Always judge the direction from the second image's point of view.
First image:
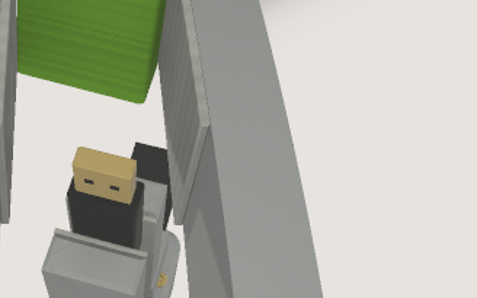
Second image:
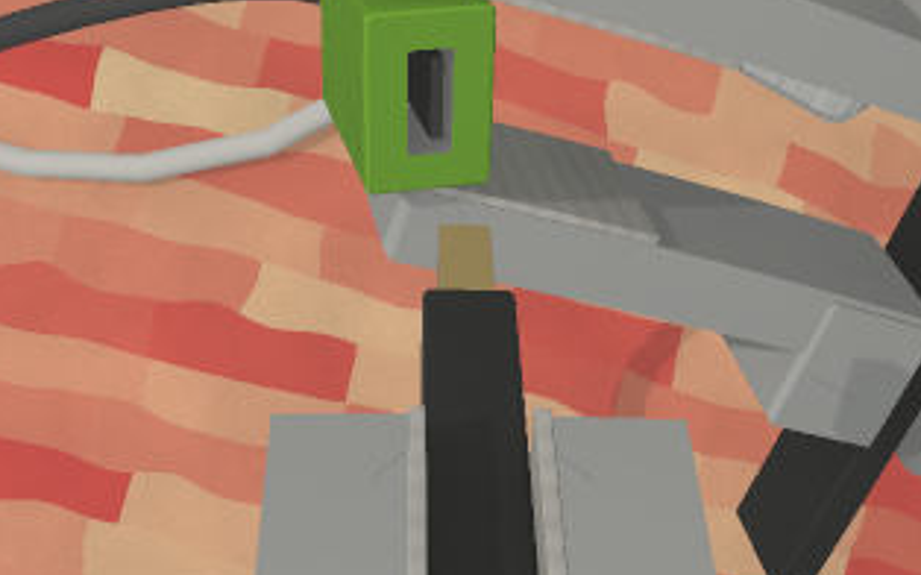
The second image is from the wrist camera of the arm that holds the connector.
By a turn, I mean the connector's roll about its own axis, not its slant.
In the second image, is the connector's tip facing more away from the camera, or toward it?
Away
